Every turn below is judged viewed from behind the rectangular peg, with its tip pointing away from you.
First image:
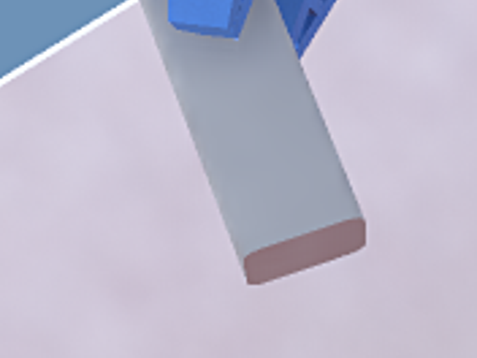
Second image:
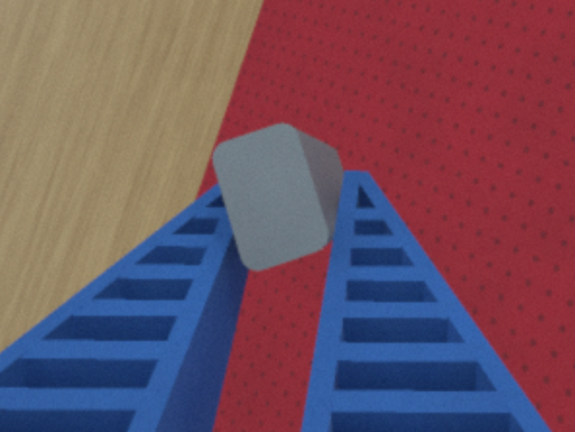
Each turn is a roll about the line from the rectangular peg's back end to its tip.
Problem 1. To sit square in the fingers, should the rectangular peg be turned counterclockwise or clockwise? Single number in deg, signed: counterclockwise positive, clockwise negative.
-19
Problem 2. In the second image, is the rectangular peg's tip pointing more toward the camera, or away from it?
away
